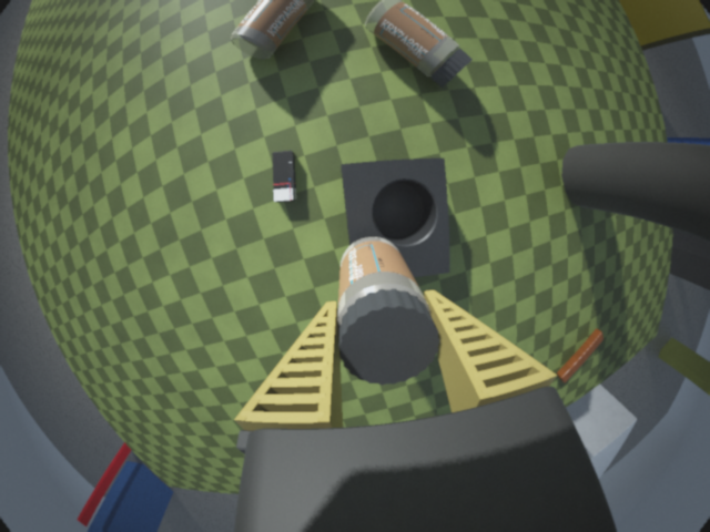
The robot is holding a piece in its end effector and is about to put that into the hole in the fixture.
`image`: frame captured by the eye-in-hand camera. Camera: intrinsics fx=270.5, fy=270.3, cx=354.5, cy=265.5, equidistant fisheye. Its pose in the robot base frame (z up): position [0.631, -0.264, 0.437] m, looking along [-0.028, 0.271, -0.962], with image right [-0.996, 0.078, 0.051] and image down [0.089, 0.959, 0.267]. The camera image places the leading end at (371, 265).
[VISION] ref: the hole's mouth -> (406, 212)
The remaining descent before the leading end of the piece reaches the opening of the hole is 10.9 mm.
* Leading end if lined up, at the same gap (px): (410, 214)

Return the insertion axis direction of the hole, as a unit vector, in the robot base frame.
[0.00, 0.00, -1.00]

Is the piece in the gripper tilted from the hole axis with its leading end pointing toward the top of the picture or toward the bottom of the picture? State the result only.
Up

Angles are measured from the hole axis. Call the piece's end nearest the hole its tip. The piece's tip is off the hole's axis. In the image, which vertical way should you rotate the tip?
Down
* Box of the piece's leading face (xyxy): [344, 239, 398, 290]

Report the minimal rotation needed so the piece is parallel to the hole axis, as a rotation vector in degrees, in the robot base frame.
[6, -2, 0]
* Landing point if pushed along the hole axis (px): (369, 261)
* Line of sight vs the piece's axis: 22°

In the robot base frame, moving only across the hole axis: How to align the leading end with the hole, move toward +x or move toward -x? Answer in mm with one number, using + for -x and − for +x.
24.4

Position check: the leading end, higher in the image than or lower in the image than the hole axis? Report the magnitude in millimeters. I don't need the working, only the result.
Lower, 30.3 mm

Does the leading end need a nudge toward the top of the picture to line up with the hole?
Yes
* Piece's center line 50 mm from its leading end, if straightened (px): (385, 298)

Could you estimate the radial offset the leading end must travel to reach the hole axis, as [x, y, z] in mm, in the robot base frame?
[-24.4, -28.5, 0.0]
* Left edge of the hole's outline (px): (373, 212)
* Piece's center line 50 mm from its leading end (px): (381, 310)

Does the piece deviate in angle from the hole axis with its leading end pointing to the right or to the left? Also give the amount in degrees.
Right, 1°
